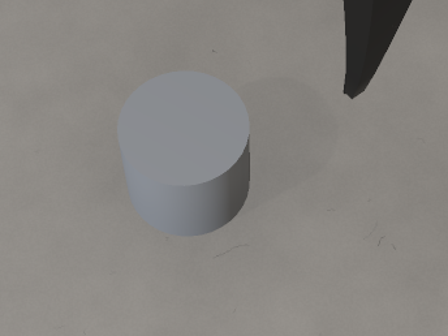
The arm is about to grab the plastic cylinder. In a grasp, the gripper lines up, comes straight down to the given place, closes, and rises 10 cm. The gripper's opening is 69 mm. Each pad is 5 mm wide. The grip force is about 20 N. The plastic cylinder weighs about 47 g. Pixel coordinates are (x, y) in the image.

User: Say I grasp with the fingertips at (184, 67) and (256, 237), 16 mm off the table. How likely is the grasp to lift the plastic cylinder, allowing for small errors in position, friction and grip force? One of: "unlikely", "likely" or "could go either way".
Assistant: could go either way
